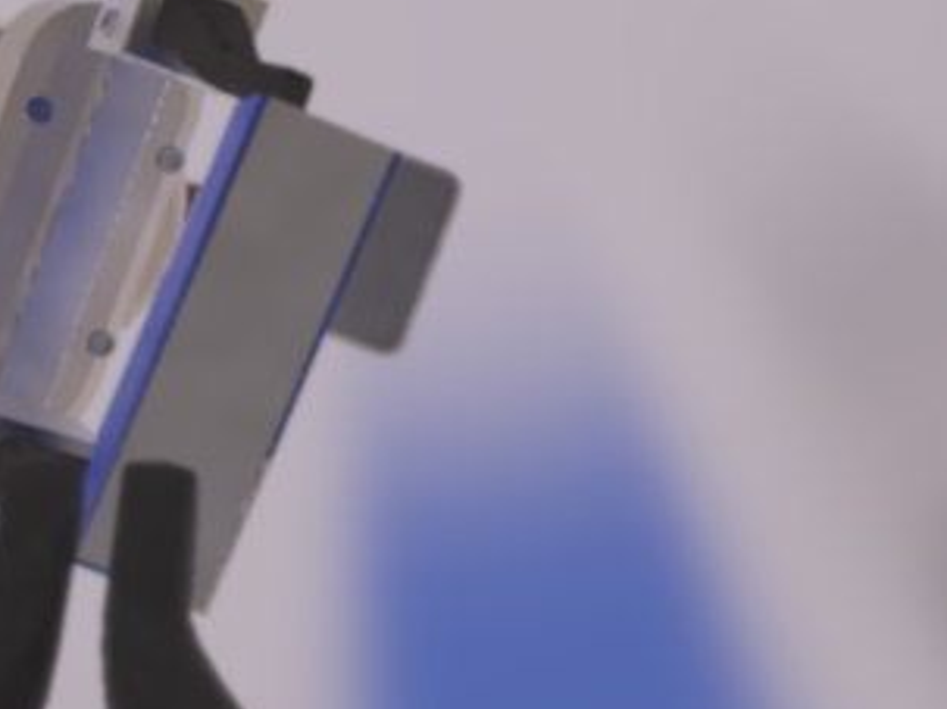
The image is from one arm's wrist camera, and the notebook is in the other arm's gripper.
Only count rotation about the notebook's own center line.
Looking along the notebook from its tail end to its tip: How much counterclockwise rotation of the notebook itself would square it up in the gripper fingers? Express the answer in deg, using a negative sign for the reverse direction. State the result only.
-2.2

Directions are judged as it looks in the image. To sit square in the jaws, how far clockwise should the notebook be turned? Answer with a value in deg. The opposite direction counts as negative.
-2.2
